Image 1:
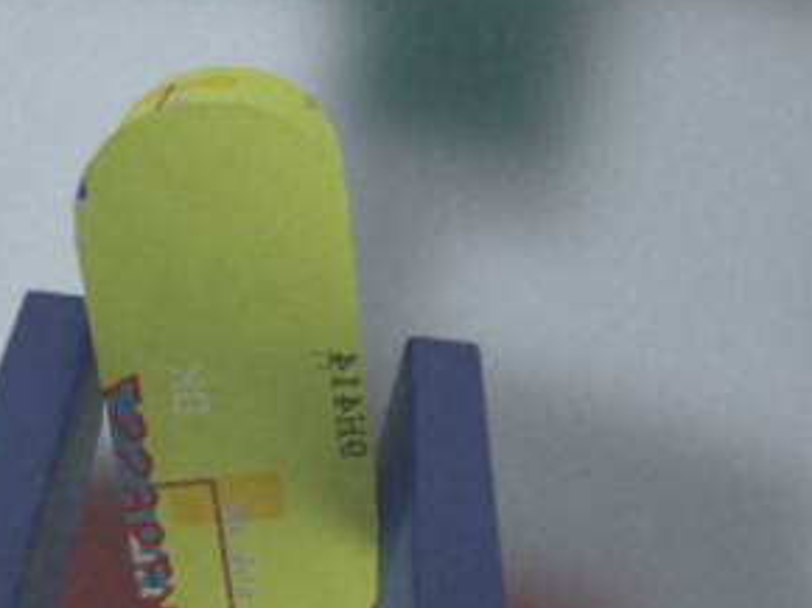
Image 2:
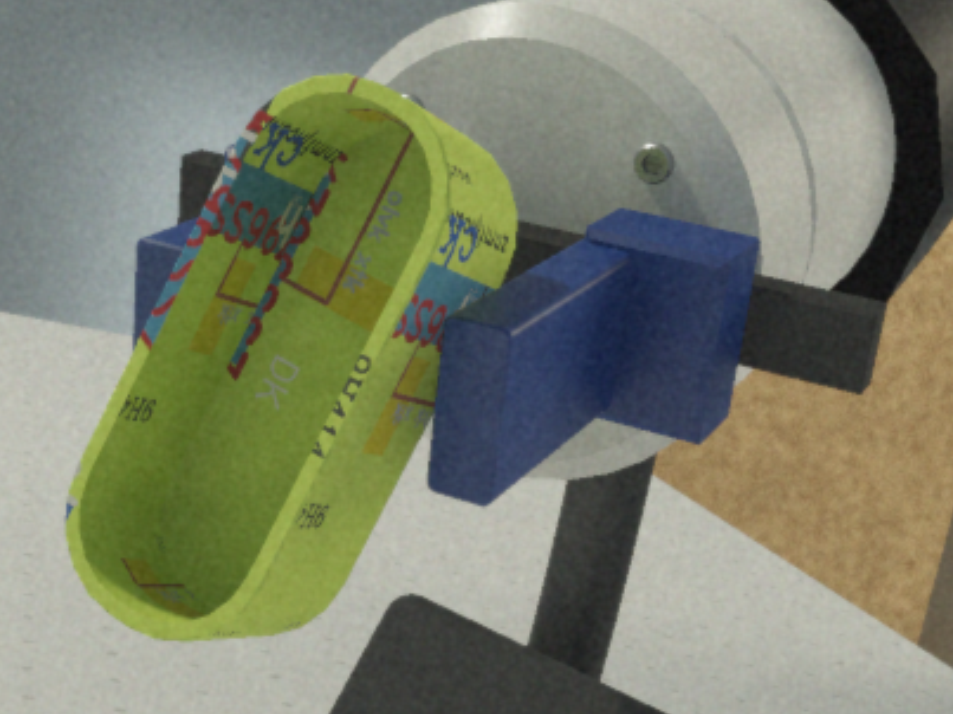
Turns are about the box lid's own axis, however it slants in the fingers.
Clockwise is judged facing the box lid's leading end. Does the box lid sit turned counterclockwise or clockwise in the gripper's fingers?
clockwise

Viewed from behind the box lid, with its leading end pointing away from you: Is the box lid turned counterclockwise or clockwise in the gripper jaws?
counterclockwise

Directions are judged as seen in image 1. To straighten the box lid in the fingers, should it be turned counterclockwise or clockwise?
clockwise
